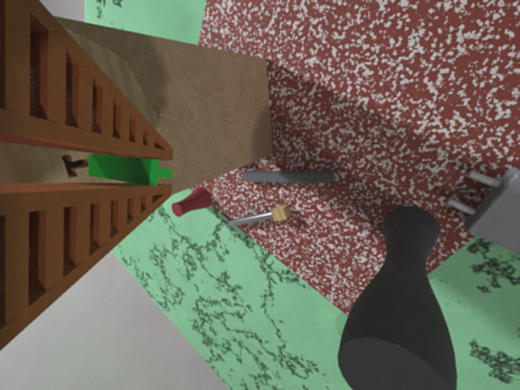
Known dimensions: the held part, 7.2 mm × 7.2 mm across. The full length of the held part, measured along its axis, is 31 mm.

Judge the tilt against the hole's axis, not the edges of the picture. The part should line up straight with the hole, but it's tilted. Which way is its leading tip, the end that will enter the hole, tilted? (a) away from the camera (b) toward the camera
b

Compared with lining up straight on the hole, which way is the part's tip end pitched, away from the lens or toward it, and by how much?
Toward the lens, 3°

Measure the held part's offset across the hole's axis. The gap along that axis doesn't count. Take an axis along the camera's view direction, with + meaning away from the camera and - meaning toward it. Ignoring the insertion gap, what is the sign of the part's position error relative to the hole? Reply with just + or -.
+

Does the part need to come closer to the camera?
Yes.

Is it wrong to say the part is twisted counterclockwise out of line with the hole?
Yes

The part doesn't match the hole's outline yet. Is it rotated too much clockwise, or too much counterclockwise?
It's rotated too much clockwise.
